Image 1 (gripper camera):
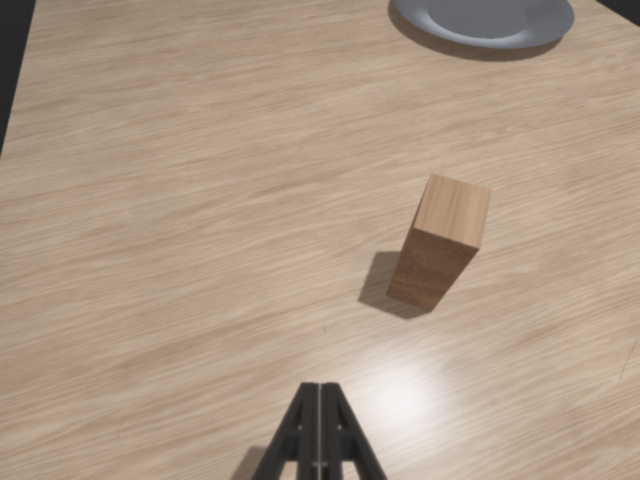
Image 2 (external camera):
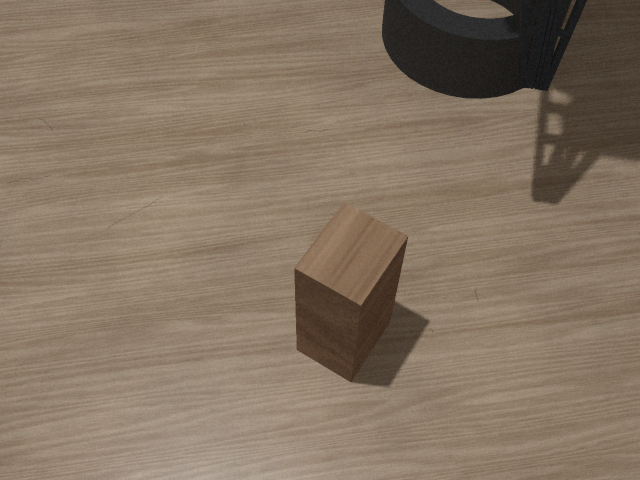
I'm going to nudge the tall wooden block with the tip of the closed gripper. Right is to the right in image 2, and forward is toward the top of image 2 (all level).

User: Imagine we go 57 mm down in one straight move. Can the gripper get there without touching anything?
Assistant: Yes
